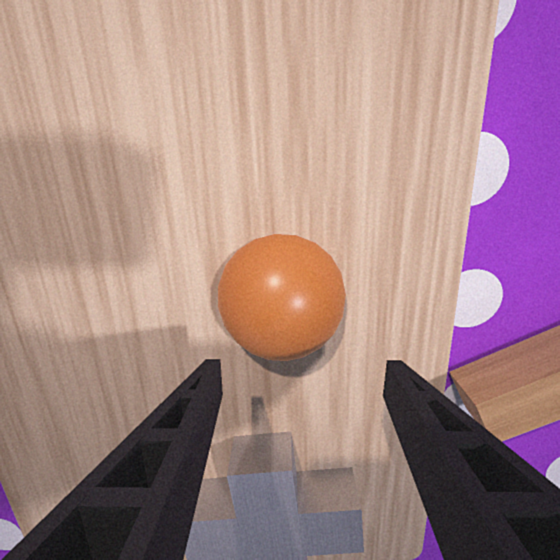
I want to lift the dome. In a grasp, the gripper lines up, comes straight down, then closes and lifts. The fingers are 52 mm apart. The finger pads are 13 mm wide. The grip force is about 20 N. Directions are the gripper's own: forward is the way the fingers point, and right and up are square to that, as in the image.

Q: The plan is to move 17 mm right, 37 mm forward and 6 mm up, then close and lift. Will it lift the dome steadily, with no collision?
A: No.

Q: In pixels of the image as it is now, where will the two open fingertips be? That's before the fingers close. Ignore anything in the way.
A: (276, 312) and (401, 313)

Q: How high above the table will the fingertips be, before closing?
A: 2 mm

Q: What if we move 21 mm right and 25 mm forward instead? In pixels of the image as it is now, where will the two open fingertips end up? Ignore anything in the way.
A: (287, 339) and (421, 340)

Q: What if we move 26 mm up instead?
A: (216, 302) and (393, 302)

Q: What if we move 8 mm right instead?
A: (246, 376) and (409, 377)

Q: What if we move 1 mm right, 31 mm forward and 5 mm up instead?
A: (238, 320) and (367, 321)

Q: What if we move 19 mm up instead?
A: (218, 322) and (390, 323)

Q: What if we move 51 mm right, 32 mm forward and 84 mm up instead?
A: (379, 100) and (540, 99)

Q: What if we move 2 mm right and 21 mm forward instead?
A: (236, 343) and (373, 344)

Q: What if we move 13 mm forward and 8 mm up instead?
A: (227, 334) and (376, 335)
